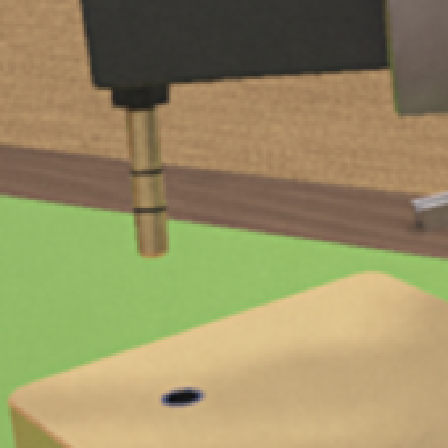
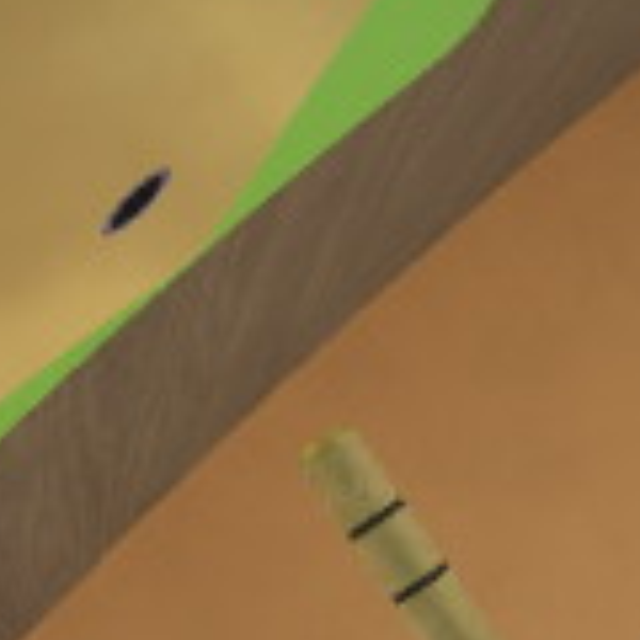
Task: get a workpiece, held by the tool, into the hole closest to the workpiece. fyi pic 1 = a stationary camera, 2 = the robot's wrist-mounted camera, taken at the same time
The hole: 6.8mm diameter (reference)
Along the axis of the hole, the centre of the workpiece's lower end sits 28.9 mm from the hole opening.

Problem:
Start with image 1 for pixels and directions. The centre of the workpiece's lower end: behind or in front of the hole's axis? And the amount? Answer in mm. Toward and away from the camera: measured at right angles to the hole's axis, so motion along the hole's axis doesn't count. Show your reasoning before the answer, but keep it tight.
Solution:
Image 1: leading end at [153, 256], hole at [182, 397]
Image 2: leading end at [320, 438], hole at [136, 202]
Let g be the gap along the axis, d the offset away from image 1's camera, and s the offset to the right in image 1
s ≈ -1.8 mm
In image 1 it looks 28.1 mm out along the axis: 0.91 g + 0.41 d = 28.1
In image 2 it looks -3.4 mm across the axis (right is positive): -0.92 d - 0.39 s = -3.4
Solving: g = 28.9 mm, d = 4.5 mm
Final answer: behind, 4.5 mm
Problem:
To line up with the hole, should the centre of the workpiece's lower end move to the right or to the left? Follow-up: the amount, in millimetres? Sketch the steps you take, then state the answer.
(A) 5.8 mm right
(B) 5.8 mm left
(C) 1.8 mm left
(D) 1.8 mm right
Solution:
Leading end at [153, 256], hole at [182, 397]
Gap along the axis ≈ 28.9 mm
Pushed straight in, it lands at [172, 389]
Its miss has a component of 8.9 px to the left
Scale that way ≈ 5.0 px/mm
Offset = 8.9 / 5.0 = 1.8 mm
Final answer: D
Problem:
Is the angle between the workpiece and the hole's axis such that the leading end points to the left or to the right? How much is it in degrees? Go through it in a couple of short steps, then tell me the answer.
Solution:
Leading end at [153, 256]
30 mm back along its center line: [141, 104]
If it were straight, that would be at [133, 110]
The difference has a component of 8.3 px to the right
At about 5.16 px/mm, that's 8.3 / 5.16 = 1.6 mm
Its rear end leans asin(1.6 / 30) = 3° that way, so its leading end points to the left
Final answer: left, 3°
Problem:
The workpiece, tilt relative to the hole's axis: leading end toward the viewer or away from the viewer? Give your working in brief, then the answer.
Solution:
If it were straight, the workpiece would be seen about 70° from end-on
It's seen about 80° from end-on
Its rear end leans 80 - 70 = 10° away from the viewer, so its leading end points toward the viewer
Final answer: toward
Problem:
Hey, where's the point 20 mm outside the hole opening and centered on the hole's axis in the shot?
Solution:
[169, 304]
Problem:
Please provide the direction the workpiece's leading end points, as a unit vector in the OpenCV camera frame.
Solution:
[0.08, 0.99, 0.12]
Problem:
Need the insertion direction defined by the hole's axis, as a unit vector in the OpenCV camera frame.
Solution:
[0.13, 0.95, 0.29]
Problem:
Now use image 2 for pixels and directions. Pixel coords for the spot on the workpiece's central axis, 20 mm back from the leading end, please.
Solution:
[436, 607]
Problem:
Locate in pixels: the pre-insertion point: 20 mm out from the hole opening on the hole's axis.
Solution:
[279, 345]
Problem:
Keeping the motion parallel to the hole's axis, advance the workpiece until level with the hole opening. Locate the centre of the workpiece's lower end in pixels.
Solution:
[117, 233]
